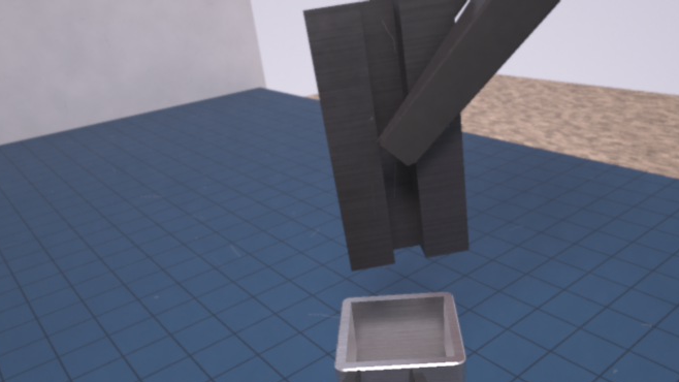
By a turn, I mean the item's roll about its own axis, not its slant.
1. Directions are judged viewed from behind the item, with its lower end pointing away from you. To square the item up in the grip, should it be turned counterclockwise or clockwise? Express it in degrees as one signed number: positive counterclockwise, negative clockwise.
+9.4
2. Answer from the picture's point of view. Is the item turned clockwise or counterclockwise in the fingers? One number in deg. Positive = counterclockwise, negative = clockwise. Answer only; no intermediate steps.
-9.4
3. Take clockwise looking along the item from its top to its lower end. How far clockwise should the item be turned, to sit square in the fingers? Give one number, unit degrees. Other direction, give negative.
-9.4
